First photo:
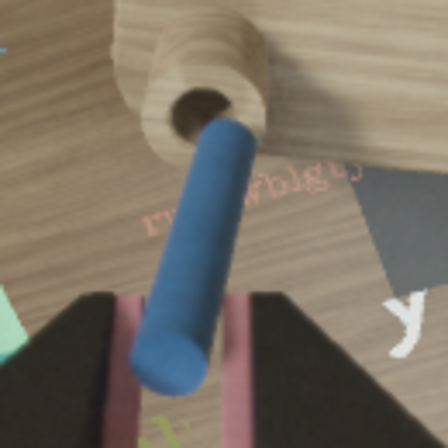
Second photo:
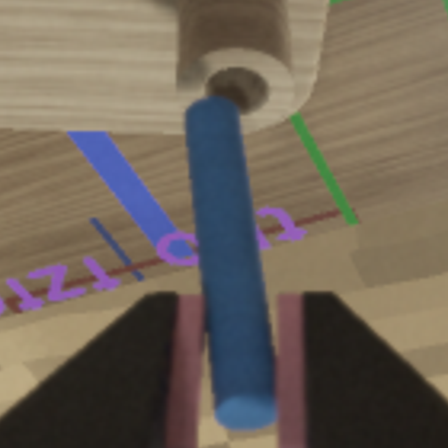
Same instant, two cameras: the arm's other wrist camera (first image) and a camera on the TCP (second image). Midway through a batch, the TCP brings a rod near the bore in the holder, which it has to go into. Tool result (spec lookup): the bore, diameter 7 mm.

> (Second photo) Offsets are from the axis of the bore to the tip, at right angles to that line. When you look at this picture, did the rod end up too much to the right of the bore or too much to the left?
left
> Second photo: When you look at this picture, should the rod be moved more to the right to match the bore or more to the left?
right
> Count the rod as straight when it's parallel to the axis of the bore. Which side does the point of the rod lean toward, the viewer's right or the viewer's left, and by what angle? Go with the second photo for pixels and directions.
The viewer's left, 5°
